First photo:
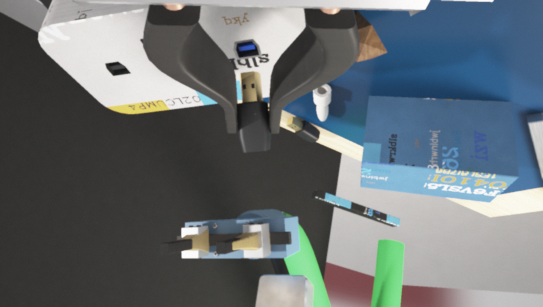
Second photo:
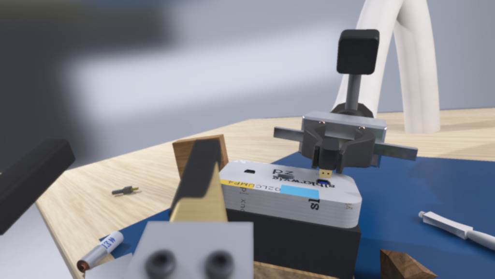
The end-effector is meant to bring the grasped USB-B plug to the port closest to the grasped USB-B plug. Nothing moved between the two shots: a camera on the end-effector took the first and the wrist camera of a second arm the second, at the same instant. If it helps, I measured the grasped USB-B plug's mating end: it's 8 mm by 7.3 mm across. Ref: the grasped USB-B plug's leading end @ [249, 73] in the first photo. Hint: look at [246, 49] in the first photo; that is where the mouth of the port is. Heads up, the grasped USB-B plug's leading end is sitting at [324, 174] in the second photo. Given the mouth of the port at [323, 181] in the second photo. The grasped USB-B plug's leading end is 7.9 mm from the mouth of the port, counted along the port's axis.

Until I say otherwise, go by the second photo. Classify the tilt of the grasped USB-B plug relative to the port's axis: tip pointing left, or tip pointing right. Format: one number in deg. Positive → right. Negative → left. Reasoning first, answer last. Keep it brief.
Tip at [324, 174]
30 mm back along its center line: [330, 146]
If it were straight, that would be at [330, 134]
The difference has a component of 1.5 px right
At about 1.52 px/mm, that's 1.5 / 1.52 = 1.0 mm
Its rear end leans asin(1.0 / 30) = 2° that way, so its tip points left
So: -2
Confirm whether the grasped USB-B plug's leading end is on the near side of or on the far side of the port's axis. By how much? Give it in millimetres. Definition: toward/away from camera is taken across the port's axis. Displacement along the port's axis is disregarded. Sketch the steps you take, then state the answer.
The second photo: tip at [324, 174], port at [323, 181]
The first photo: tip at [249, 73], port at [246, 49]
Let g be the gap along the axis, d the offset away from the second photo's camera, and s the offset to the right in the second photo
s ≈ 0.3 mm
In the second photo it looks 5.6 mm out along the axis: 0.94 g + 0.35 d = 5.6
In the first photo it looks 9.2 mm out along the axis: 0.71 g - 0.7 d - 0.1 s = 9.2
Solving: g = 7.9 mm, d = -5.2 mm
So: 5.2 mm to the near side
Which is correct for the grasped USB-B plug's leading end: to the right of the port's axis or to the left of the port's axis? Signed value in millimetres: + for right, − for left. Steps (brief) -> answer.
Tip at [324, 174], port at [323, 181]
Gap along the axis ≈ 7.9 mm
Pushed straight in, it lands at [323, 184]
Its miss has a component of 0.5 px right
Scale that way ≈ 1.38 px/mm
Offset = 0.5 / 1.38 = 0.4 mm
So: 0.4
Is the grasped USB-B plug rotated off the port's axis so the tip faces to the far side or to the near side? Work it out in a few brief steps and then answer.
If it were straight, the grasped USB-B plug would be seen about 71° from end-on
It's seen about 39° from end-on
Its rear end leans 71 - 39 = 32° to the near side, so its tip points to the far side
So: Far side
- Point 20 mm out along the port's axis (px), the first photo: [246, 88]
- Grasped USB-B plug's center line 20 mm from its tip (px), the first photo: [253, 122]
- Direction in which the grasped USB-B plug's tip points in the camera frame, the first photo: [-0.09, -0.99, -0.08]
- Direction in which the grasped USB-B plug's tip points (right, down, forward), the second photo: [0.07, 0.71, 0.70]
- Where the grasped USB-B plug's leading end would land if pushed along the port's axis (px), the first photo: [249, 58]
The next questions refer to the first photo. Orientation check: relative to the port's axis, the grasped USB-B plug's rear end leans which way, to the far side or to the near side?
Far side
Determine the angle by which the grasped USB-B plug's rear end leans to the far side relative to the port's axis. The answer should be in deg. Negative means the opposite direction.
32
